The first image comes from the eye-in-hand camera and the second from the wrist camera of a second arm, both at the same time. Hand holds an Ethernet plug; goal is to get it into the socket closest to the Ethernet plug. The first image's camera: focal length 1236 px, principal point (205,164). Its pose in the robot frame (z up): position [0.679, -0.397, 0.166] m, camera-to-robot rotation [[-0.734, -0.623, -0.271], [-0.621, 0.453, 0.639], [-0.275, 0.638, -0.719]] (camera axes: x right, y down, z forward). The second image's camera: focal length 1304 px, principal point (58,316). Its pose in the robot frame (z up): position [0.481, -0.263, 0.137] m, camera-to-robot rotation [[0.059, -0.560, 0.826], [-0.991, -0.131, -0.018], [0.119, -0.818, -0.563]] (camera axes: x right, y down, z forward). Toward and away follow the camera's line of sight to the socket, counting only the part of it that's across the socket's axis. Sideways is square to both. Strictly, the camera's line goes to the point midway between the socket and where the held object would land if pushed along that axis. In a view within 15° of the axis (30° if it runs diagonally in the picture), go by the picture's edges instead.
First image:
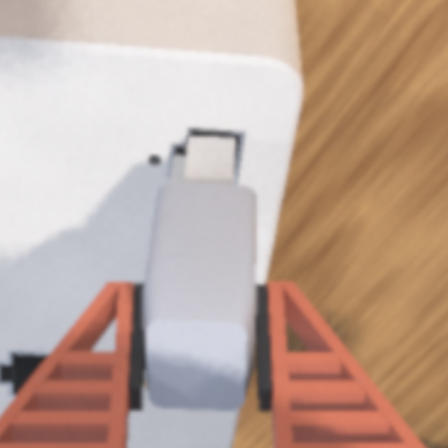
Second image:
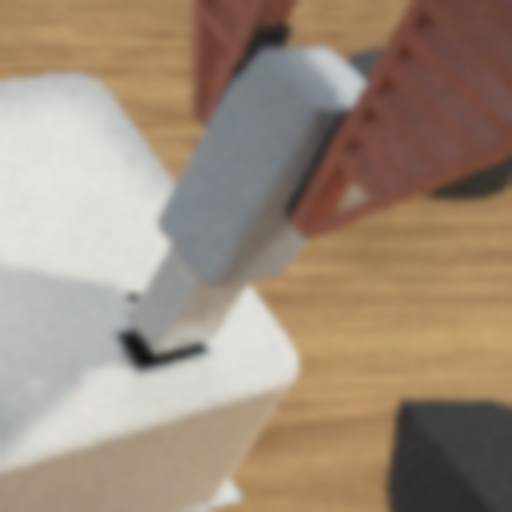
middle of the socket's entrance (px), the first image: (212,163)
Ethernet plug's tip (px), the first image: (211,170)
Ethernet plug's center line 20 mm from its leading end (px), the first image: (205,252)
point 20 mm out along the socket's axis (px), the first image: (212,263)
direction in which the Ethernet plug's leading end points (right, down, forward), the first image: [0.05, -0.54, 0.84]
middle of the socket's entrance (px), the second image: (162,342)
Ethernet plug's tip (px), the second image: (171,330)
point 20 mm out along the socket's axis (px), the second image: (211,244)
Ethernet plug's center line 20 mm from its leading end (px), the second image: (237,220)
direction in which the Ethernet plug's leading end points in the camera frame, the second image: [-0.37, 0.71, 0.60]
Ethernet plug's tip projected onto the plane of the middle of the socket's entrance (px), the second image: (165,340)
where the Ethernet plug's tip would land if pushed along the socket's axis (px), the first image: (211,159)
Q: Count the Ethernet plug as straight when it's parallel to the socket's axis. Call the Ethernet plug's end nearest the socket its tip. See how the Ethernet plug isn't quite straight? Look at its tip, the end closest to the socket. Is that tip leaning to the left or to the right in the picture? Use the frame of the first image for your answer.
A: Right
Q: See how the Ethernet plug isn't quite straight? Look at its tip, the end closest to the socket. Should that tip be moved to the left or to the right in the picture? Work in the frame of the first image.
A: Left
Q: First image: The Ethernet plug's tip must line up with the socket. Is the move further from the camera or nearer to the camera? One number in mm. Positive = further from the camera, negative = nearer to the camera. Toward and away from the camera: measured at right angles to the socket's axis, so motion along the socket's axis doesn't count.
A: 0.7
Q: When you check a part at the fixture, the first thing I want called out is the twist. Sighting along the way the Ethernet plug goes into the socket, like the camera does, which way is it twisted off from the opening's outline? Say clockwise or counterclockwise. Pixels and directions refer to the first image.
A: counterclockwise
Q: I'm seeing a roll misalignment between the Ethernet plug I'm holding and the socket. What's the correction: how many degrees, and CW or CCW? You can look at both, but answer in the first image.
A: 5° CW
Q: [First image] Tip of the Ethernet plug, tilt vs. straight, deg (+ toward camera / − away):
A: -11°
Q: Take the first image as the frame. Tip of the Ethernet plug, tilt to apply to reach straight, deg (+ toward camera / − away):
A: 11°
